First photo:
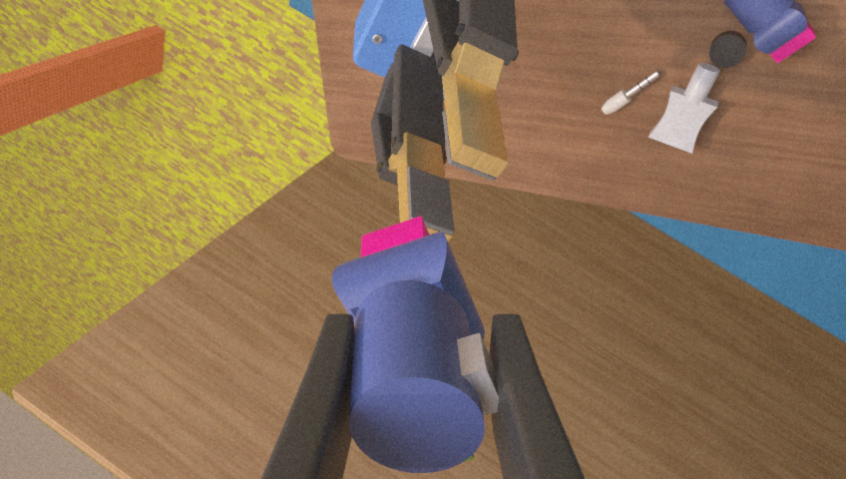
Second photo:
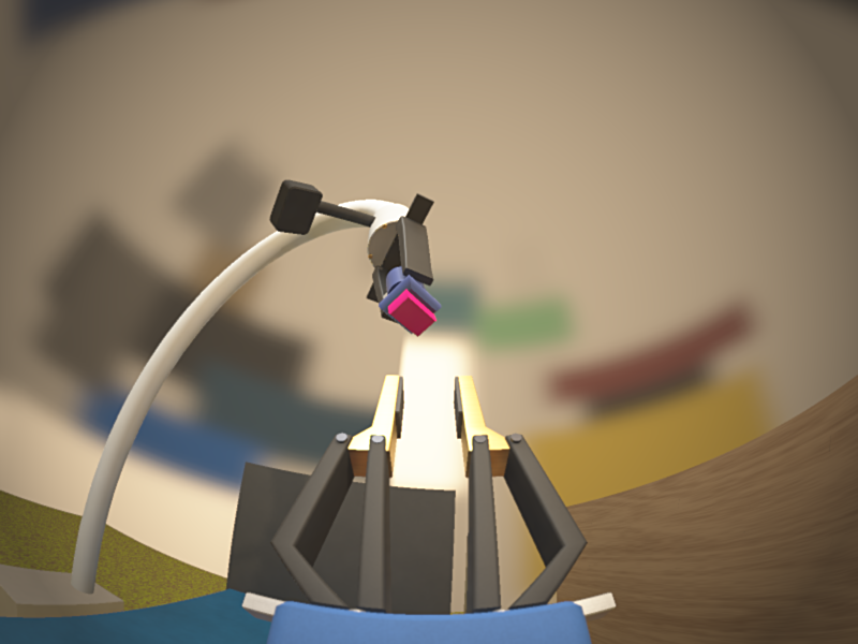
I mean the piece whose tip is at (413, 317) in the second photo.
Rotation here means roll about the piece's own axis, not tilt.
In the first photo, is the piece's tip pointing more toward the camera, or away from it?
Away
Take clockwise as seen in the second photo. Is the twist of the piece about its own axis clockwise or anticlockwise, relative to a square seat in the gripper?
Clockwise
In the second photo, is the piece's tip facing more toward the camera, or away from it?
Toward
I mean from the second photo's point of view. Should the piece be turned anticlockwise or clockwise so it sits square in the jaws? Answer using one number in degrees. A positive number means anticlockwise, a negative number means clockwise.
+20
